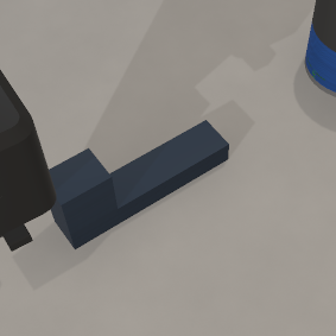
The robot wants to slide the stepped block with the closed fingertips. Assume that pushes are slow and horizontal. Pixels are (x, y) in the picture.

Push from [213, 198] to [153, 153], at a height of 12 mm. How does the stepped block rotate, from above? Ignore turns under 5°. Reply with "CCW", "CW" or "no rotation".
CCW
